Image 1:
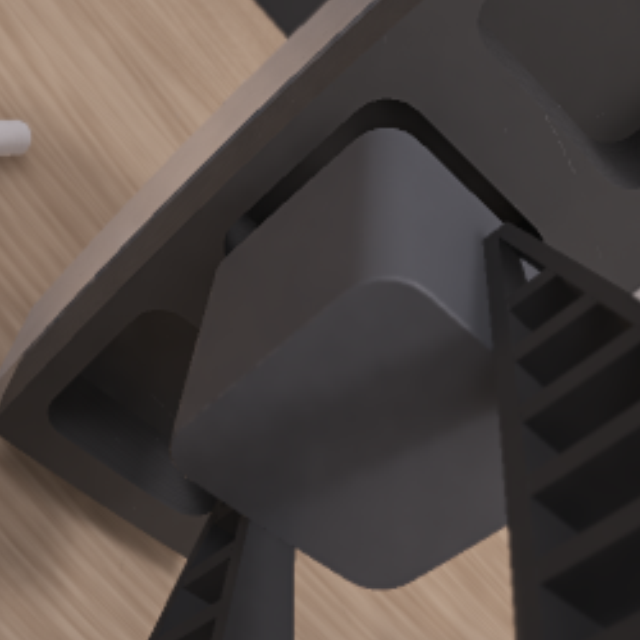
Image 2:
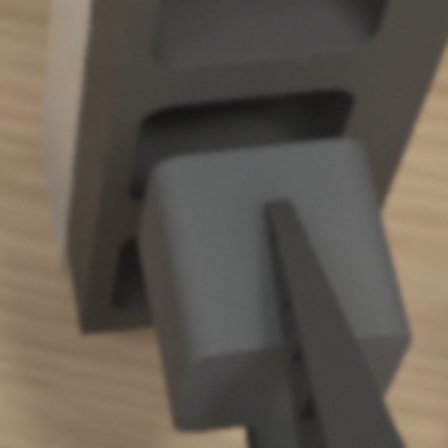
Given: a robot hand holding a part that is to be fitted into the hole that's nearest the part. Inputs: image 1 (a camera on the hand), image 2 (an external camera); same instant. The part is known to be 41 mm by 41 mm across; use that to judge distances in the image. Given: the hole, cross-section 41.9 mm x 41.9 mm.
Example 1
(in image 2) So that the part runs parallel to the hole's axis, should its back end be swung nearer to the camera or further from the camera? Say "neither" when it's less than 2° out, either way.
neither
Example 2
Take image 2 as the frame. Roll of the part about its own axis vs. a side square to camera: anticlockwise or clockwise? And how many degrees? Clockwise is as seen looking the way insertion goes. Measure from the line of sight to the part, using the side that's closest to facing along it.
Clockwise, 12.1°
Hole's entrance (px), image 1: (384, 250)
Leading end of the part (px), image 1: (383, 283)
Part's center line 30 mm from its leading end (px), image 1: (383, 412)
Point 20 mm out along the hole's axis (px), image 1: (384, 321)
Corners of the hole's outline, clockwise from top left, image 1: (207, 248), (388, 82), (561, 254), (381, 388)
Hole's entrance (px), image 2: (238, 147)
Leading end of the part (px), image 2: (247, 194)
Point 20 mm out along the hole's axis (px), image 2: (258, 240)
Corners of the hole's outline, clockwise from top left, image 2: (142, 108), (360, 85), (327, 184), (126, 205)
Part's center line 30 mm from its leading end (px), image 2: (279, 339)
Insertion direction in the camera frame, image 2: [-0.12, -0.83, 0.55]
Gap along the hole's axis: 10 mm
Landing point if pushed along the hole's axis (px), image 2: (237, 148)
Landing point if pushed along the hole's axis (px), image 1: (383, 249)
